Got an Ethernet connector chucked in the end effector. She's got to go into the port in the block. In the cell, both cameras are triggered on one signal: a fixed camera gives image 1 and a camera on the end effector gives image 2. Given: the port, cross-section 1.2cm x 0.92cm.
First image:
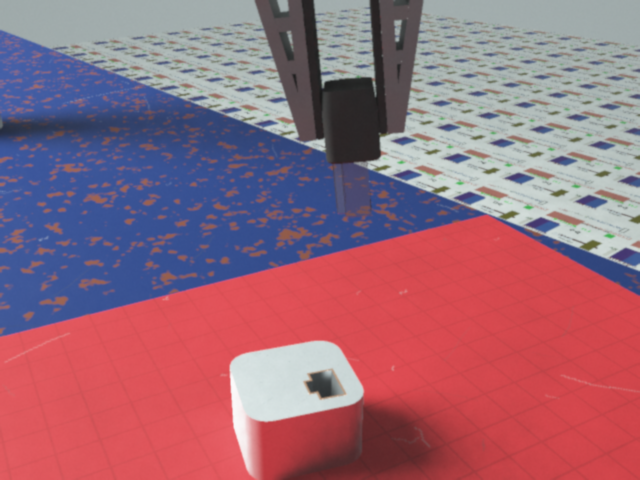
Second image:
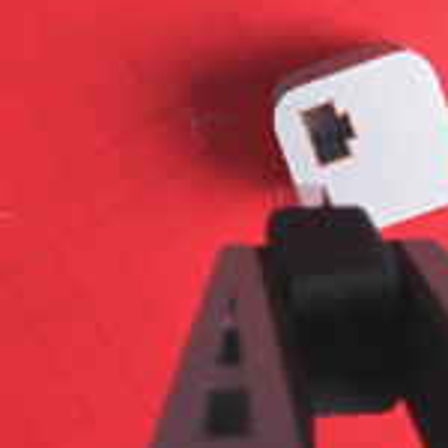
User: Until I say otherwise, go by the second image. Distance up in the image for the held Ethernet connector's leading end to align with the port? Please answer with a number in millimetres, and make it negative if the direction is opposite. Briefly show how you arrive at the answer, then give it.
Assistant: Tip at (299, 223), port at (326, 133)
Gap along the axis ≈ 56.6 mm
Pushed straight in, it lands at (287, 131)
Its miss has a component of 1.9 px up in the image
Scale that way ≈ 4.73 px/mm
Offset = 1.9 / 4.73 = 0.4 mm
So: -0.4
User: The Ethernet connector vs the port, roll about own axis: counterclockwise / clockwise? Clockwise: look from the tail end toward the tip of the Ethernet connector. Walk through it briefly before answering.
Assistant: Across its tip, its midline runs from (269, 224) to (330, 222)
Matched to the port, that would run from (271, 234) to (328, 212)
So it's rolled about 20° clockwise
So: clockwise
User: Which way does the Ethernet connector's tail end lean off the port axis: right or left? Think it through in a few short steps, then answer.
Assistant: Tip at (299, 223)
30 mm back along its center line: (341, 333)
If it were straight, that would be at (312, 319)
The difference has a component of 28.7 px right
At about 9.34 px/mm, that's 28.7 / 9.34 = 3.1 mm
Its tail end leans asin(3.1 / 30) = 6° that way, so its tip points left
So: right
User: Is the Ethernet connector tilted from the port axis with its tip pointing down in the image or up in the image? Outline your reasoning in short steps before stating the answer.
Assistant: Tip at (299, 223)
30 mm back along its center line: (341, 333)
If it were straight, that would be at (312, 319)
The difference has a component of 14.0 px down in the image
At about 9.34 px/mm, that's 14.0 / 9.34 = 1.5 mm
Its tail end leans asin(1.5 / 30) = 3° that way, so its tip points up in the image
So: up
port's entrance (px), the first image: (326, 383)
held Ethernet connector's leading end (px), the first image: (358, 209)
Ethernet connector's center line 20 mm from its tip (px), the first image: (352, 134)
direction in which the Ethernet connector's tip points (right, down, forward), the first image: [0.10, 0.92, 0.39]
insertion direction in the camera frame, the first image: [0.00, 0.90, 0.44]
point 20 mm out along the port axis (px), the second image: (334, 158)
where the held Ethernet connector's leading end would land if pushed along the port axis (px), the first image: (354, 385)
